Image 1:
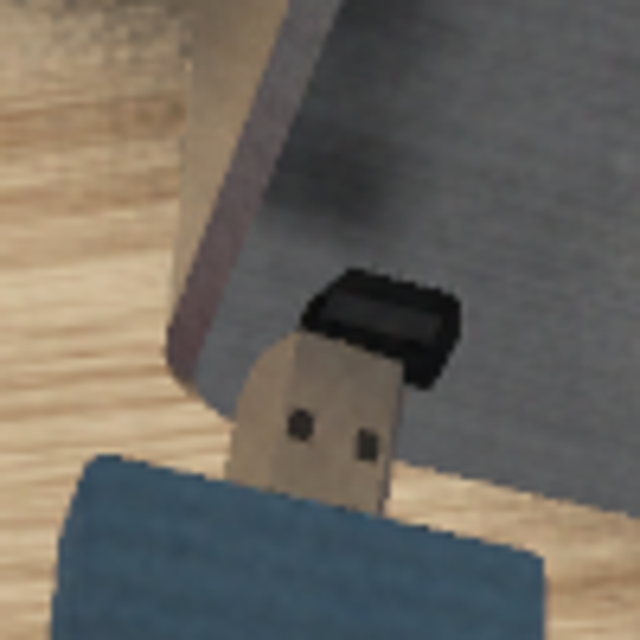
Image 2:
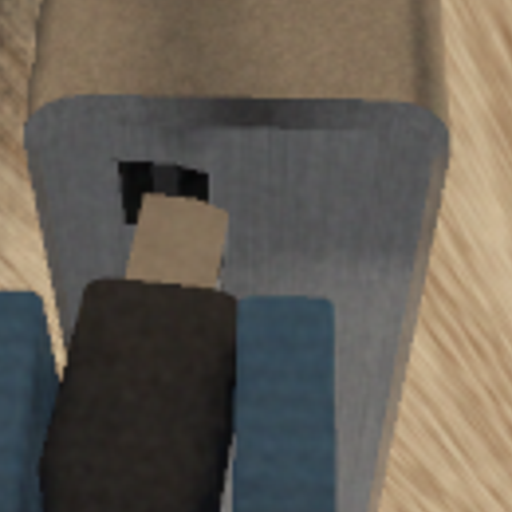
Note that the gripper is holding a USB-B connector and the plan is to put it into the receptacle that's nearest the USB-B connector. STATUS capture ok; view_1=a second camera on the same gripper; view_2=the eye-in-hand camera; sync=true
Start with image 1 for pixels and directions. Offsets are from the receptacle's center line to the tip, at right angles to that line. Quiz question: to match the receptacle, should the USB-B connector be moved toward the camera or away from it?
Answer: Away from it

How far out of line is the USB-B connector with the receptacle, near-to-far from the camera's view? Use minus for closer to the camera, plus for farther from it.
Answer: -3 mm

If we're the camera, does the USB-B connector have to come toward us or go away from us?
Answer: away from us

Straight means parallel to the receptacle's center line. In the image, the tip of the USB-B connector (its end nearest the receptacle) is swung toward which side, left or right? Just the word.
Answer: right

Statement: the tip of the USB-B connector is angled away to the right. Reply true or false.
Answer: true

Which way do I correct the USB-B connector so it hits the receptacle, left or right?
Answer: right

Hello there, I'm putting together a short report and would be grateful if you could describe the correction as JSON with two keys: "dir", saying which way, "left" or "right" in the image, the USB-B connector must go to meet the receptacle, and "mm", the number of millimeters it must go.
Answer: {"dir": "right", "mm": 3}

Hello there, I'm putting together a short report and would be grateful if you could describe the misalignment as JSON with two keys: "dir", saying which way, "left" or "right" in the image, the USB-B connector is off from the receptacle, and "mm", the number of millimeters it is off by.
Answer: {"dir": "left", "mm": 3}
